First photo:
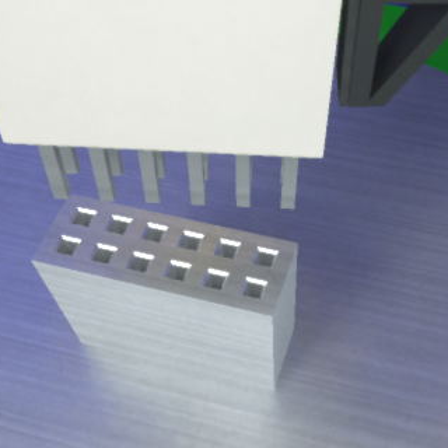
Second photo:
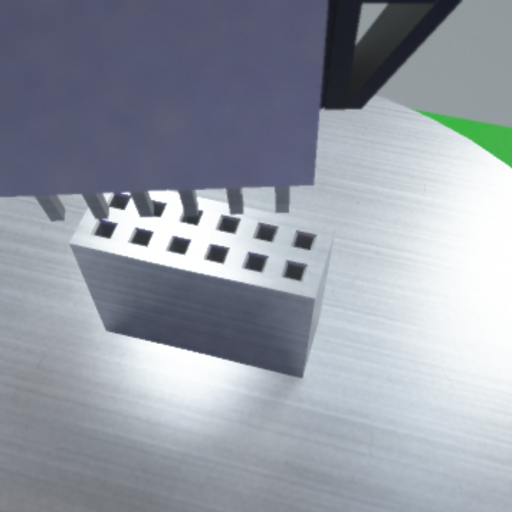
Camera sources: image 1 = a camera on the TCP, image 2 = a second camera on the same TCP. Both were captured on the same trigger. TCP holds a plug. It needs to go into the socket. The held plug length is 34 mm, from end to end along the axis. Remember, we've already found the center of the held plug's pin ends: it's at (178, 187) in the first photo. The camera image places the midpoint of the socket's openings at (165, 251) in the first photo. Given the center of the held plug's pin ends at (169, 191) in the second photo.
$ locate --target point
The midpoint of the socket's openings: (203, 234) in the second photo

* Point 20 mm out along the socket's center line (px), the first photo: (125, 107)
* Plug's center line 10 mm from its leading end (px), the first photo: (168, 96)
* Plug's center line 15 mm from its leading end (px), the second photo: (136, 80)
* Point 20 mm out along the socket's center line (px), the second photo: (186, 83)
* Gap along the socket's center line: 8.7 mm
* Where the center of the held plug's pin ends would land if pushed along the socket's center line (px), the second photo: (179, 245)
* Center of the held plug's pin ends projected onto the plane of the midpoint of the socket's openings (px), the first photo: (189, 240)
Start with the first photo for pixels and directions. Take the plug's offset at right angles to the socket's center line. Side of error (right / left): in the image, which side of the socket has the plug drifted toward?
Right
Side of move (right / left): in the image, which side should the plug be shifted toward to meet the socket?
Left
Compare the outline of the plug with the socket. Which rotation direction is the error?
Counterclockwise
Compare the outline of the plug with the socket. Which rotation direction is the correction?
Clockwise
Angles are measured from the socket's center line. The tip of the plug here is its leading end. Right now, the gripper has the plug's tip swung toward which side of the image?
Left
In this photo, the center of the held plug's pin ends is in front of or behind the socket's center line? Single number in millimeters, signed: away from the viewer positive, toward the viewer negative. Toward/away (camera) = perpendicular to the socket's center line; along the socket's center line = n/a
1.0
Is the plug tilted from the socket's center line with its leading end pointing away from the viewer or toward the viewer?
Toward
